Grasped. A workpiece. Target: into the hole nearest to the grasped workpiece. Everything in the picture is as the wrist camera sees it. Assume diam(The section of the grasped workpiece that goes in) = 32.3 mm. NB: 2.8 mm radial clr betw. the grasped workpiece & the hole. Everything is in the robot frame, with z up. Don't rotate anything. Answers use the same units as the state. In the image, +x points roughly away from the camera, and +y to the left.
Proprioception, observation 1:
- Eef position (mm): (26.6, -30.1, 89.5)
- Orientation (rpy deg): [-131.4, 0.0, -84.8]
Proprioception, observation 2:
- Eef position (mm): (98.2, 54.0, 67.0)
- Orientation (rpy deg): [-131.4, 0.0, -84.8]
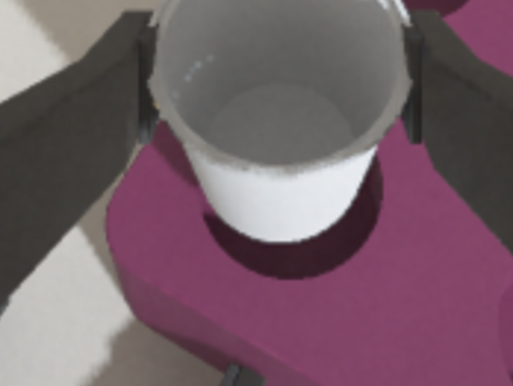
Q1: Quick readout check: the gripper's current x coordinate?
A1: 98.2 mm
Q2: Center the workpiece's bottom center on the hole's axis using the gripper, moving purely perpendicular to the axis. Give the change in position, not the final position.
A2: (0.3, -2.1, 0.0)
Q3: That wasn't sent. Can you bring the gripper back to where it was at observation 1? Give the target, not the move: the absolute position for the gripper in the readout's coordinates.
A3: (26.6, -30.1, 89.5)
